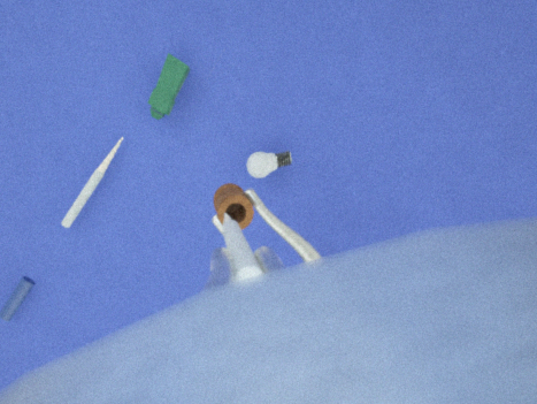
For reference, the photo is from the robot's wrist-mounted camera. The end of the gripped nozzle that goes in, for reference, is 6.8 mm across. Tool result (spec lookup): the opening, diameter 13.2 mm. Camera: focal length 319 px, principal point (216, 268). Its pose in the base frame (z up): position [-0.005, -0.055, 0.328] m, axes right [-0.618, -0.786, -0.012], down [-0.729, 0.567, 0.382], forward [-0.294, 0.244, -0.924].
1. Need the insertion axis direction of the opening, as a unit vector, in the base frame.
[0.00, 0.05, -1.00]
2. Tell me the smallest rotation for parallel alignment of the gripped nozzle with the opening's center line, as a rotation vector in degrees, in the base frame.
[-1, 0, 0]
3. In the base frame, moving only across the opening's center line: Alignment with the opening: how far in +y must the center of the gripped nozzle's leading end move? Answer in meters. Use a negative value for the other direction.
-0.0053
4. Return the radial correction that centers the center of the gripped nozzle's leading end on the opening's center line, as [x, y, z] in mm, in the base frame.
[-4.1, -5.3, -0.3]
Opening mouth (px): (235, 213)
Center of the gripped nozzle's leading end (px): (225, 213)
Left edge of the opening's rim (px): (225, 213)
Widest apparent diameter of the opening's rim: 21 px
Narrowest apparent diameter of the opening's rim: 21 px
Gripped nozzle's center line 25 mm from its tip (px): (228, 222)
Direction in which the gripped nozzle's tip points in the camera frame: [-0.05, -0.35, 0.94]
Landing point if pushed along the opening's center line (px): (225, 213)
